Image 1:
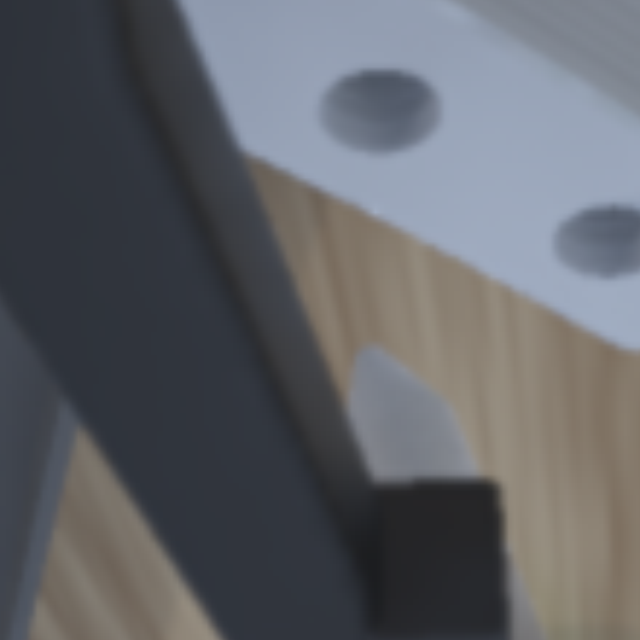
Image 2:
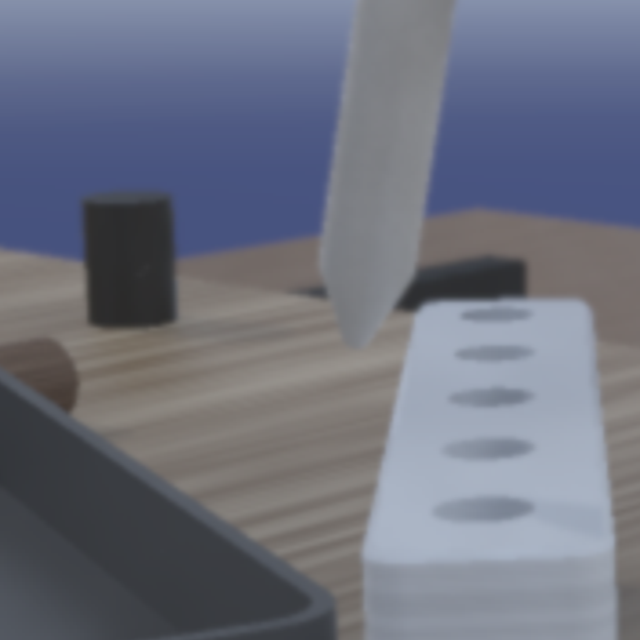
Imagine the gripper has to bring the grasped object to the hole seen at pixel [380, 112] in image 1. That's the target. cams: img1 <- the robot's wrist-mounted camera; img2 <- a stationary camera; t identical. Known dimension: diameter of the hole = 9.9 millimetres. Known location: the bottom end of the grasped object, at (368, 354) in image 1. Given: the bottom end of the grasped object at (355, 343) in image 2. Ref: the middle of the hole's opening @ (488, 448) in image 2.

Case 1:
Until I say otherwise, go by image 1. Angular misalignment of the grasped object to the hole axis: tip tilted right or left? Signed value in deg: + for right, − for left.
-16

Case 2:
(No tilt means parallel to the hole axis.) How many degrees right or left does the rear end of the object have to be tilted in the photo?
16° left.

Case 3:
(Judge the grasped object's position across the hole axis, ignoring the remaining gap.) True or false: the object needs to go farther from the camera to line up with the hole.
False

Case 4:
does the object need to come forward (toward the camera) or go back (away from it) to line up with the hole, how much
forward, 15.4 mm
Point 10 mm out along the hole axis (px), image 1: (382, 200)
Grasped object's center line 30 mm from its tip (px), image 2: (396, 63)
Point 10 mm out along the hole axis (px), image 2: (485, 355)
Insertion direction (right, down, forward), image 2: [-0.01, 0.98, 0.19]
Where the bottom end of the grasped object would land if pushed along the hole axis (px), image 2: (360, 473)
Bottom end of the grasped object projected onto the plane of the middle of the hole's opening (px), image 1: (366, 235)
